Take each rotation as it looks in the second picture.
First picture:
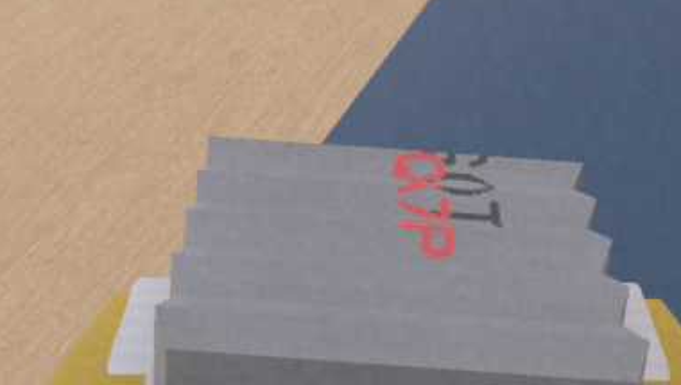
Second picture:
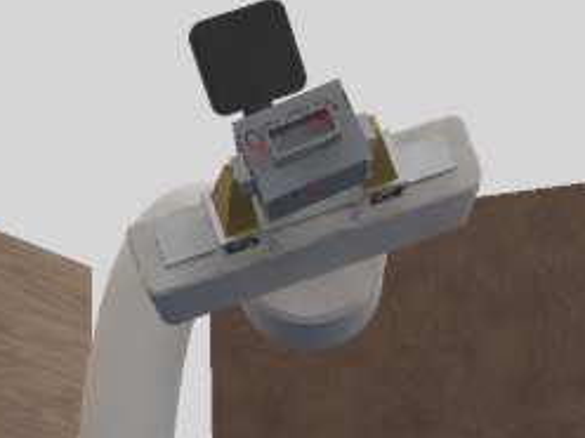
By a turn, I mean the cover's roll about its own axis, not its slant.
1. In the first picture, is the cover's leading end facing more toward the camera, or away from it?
away

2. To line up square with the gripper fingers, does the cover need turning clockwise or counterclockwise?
clockwise
